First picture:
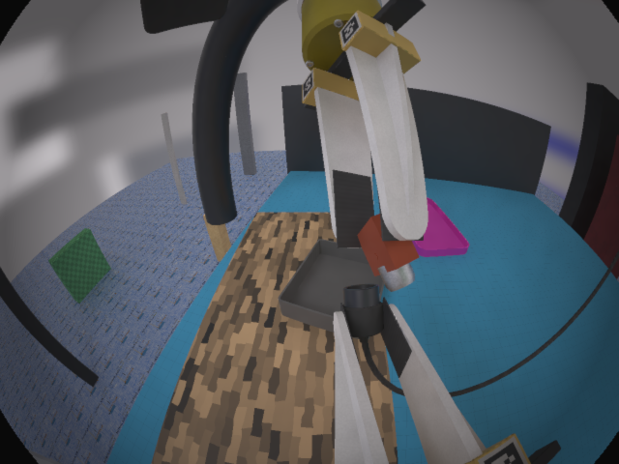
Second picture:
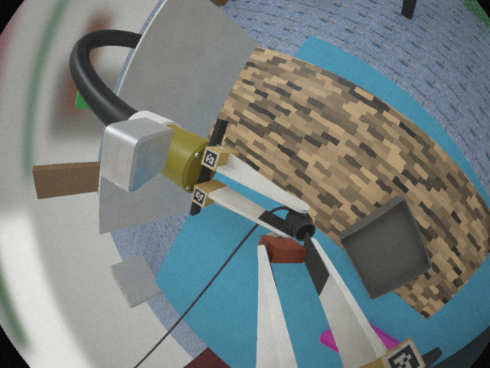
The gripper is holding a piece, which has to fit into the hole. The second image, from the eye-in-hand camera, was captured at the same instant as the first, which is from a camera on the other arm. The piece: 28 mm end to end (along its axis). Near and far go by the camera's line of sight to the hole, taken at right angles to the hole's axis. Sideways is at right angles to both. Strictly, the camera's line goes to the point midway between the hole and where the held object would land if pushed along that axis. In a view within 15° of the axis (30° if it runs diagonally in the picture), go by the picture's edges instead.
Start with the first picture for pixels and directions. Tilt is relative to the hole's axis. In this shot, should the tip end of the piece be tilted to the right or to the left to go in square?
It should be tilted to the left.
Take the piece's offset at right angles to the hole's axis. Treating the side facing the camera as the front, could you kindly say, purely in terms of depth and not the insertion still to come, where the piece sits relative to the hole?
In front of it
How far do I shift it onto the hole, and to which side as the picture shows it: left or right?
18.9 mm to the left
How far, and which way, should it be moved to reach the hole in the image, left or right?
18.9 mm left
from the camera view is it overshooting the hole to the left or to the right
to the right
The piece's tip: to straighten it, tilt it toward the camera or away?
Away, by 3.4°.
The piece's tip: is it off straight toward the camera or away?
Toward, by 3.4°.
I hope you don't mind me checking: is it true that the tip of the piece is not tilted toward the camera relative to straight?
No
